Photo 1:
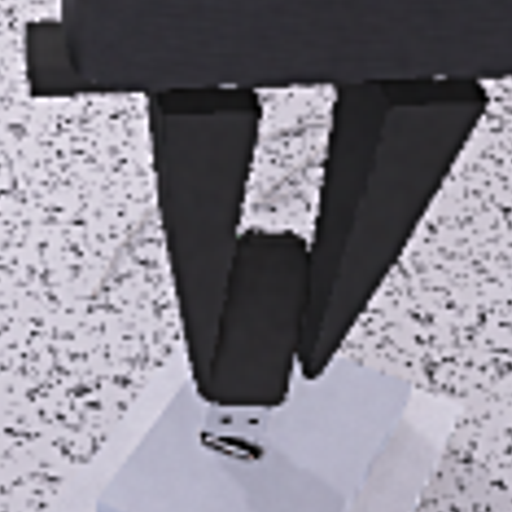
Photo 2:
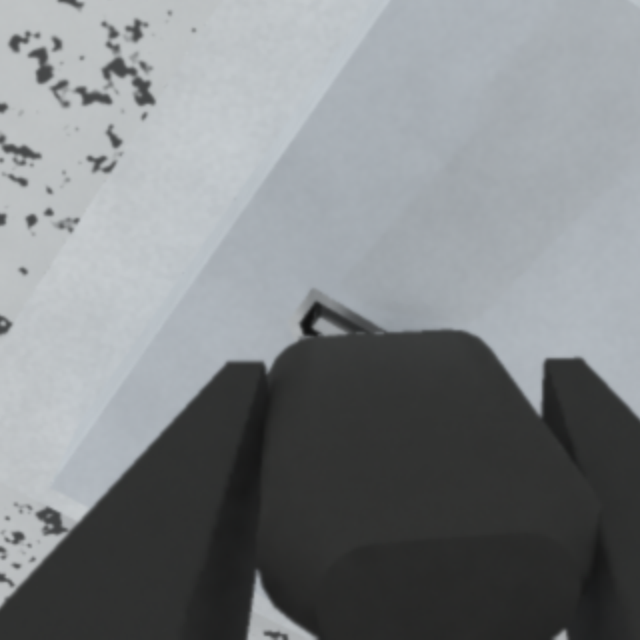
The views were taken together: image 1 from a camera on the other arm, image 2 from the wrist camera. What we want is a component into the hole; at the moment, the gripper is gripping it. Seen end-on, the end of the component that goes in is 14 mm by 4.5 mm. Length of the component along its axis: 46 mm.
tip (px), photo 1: (233, 432)
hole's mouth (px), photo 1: (229, 444)
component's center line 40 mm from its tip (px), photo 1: (267, 264)
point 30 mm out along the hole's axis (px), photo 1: (248, 343)
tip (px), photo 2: (375, 355)
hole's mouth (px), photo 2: (365, 355)
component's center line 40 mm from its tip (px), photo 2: (434, 545)
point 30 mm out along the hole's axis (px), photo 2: (355, 585)
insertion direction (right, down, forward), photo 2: [-0.03, -0.36, 0.93]
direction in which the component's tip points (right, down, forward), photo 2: [-0.12, -0.09, 0.99]
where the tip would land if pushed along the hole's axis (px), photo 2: (375, 342)
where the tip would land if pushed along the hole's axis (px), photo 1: (232, 440)

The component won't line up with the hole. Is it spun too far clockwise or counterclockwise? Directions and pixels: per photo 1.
It's spun 35.1° too far counterclockwise.

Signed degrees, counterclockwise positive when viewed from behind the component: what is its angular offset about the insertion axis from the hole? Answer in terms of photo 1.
+35.1

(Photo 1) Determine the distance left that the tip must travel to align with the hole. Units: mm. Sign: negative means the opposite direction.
0.5

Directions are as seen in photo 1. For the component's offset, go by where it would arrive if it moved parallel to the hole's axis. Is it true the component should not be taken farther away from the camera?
Yes

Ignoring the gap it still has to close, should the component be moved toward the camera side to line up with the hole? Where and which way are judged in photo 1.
Yes

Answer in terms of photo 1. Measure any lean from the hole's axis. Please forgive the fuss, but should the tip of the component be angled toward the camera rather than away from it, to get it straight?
No

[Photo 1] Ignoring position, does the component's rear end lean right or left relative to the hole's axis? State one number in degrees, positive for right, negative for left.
0.6

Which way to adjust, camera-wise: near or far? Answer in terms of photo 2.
Far.
